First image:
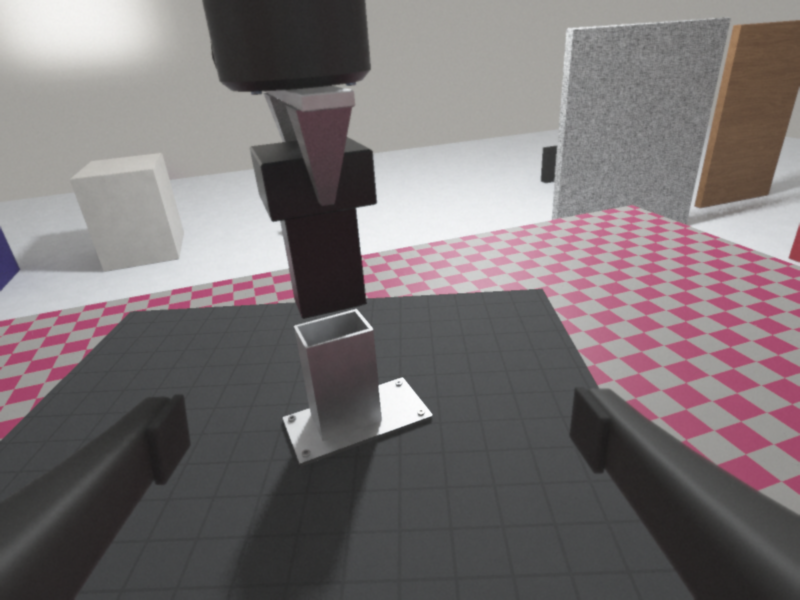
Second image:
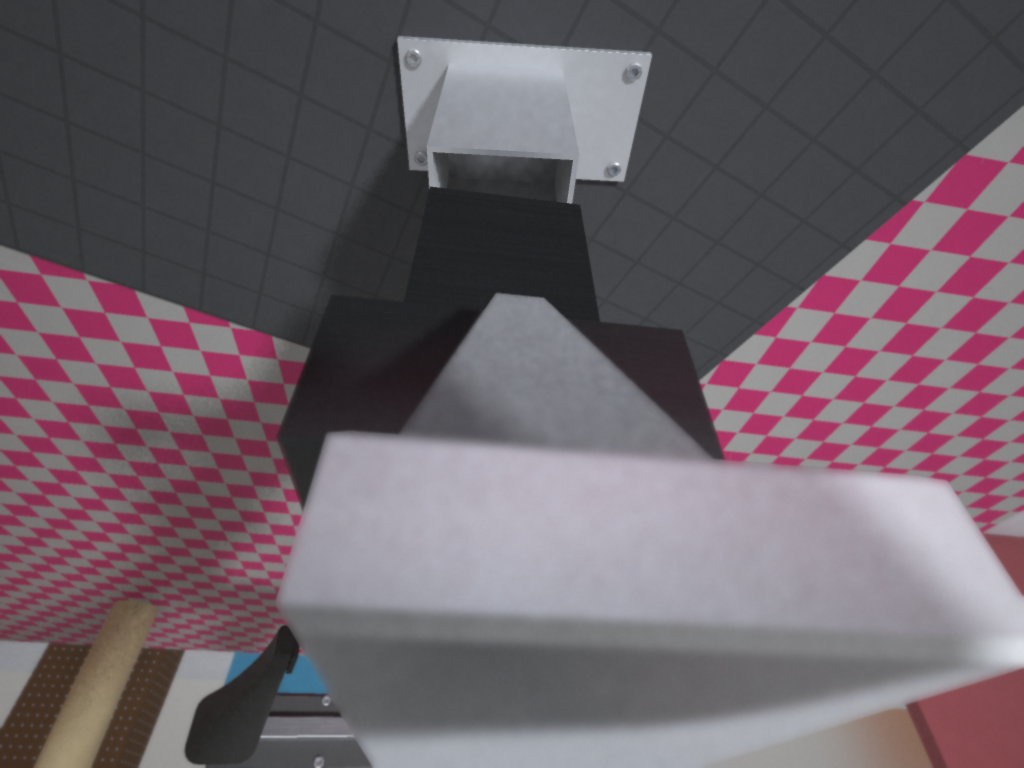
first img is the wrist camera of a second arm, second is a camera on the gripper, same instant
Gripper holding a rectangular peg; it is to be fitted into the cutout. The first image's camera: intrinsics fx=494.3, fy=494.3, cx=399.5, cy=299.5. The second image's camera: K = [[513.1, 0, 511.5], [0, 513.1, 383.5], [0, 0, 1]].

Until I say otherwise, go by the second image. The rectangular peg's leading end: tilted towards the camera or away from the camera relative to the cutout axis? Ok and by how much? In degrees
0°

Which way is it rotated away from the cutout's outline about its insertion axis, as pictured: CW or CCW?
CW

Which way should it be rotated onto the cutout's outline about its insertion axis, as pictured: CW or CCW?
CCW

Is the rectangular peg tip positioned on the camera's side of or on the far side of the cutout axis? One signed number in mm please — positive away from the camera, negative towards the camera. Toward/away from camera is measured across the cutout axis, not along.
+1

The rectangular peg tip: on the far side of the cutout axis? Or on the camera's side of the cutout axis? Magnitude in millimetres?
far side, 1 mm
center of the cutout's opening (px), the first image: (332, 327)
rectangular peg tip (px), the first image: (330, 303)
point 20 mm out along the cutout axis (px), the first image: (328, 298)
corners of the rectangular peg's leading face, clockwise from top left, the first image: (296, 301), (353, 289), (364, 305), (304, 318)
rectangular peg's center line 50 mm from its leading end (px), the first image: (318, 223)
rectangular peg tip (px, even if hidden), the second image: (500, 237)
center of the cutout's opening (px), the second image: (501, 200)
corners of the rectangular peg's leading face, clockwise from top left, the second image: (435, 189), (574, 206), (556, 279), (434, 266)
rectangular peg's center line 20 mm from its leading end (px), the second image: (499, 282)
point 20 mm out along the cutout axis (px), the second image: (500, 238)
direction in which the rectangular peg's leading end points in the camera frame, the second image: [0.00, -0.74, 0.67]
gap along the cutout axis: 18 mm
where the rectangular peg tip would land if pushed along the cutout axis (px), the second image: (501, 205)
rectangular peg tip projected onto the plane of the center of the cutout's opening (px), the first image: (333, 328)

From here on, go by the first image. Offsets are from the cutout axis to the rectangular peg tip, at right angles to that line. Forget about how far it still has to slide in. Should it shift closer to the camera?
No
